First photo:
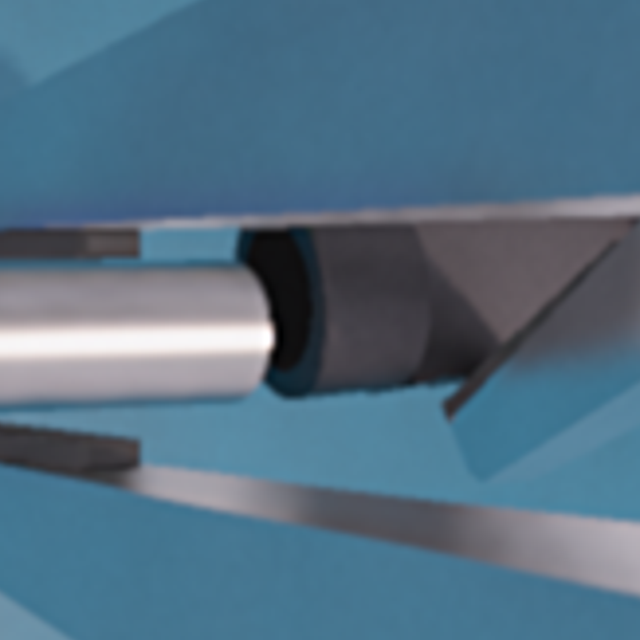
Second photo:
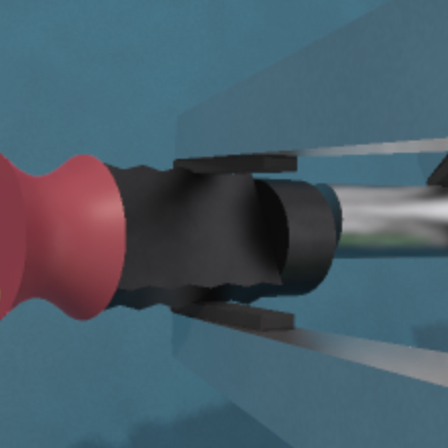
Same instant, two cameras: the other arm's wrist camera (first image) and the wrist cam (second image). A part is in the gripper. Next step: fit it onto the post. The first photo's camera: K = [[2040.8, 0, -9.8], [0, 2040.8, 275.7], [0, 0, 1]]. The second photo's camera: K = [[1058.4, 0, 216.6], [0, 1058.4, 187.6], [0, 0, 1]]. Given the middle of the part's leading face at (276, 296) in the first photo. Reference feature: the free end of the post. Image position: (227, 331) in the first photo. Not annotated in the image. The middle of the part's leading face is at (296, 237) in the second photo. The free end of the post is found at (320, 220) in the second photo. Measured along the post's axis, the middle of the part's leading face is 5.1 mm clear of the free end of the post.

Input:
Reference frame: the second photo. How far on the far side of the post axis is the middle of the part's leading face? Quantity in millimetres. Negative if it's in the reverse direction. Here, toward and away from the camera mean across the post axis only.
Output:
-1.1
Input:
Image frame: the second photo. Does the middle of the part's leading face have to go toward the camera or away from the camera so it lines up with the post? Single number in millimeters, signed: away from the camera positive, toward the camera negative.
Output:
1.1
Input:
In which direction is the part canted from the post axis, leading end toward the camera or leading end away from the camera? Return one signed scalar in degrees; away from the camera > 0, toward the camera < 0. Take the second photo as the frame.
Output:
9
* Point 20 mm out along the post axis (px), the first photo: (423, 327)
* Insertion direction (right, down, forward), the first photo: [-0.90, 0.01, -0.44]
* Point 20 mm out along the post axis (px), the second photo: (207, 219)
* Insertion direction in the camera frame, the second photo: [0.87, 0.02, 0.48]
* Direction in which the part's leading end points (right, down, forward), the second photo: [0.79, 0.03, 0.61]
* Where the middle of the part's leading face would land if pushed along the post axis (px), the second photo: (324, 237)
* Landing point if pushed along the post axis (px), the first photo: (225, 297)
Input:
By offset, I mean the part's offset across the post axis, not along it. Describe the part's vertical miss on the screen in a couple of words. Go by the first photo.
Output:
Too far up
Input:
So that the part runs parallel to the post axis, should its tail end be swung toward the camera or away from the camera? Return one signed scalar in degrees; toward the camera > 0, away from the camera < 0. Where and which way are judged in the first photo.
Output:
-8
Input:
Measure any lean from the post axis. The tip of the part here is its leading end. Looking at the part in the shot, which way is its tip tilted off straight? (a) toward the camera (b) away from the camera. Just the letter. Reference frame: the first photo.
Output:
b
